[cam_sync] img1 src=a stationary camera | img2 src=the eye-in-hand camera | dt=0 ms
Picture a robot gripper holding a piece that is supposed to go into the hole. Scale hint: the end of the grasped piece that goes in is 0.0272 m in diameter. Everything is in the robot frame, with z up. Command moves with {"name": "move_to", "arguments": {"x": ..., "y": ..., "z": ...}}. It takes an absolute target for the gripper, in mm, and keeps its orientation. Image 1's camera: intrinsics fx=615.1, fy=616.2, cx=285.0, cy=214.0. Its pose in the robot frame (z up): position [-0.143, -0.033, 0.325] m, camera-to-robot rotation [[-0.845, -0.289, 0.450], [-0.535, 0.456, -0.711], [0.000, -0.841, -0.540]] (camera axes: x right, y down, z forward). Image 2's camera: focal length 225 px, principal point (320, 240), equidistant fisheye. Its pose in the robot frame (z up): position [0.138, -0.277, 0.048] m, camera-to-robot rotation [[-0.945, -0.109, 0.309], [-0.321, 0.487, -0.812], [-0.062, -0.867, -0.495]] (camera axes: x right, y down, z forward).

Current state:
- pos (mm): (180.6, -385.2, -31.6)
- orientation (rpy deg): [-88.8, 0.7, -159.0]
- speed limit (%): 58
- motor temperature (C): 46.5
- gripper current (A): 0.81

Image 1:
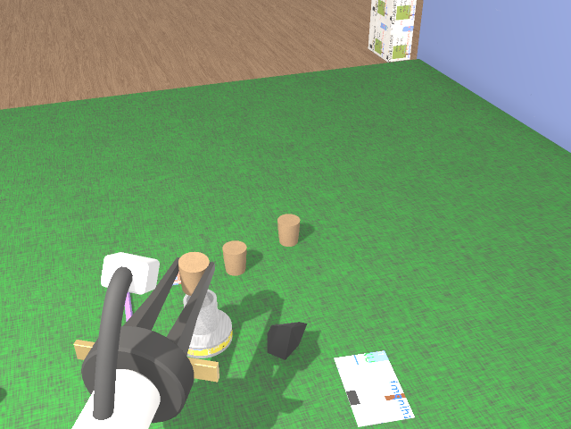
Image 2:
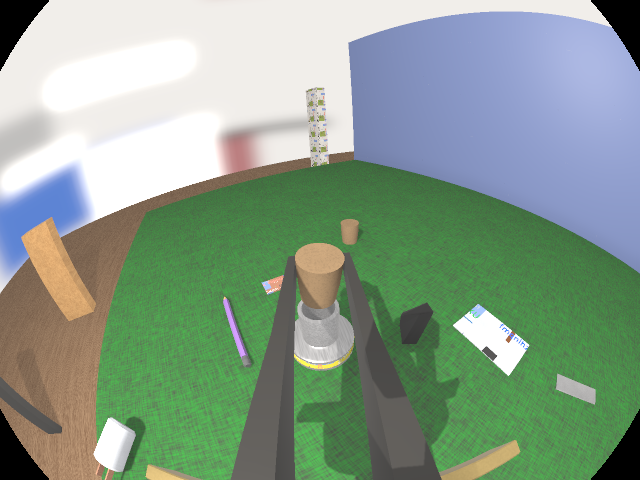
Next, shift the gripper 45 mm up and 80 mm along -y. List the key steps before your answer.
Now at (180.6, -385.2, -31.6)
Move by (0.0, -80.0, 45.0)
x: 180.6 + 0.0 = 180.6
y: -385.2 - 80.0 = -465.2
z: -31.6 + 45.0 = 13.4
Answer: {"name": "move_to", "arguments": {"x": 180.6, "y": -465.2, "z": 13.4}}
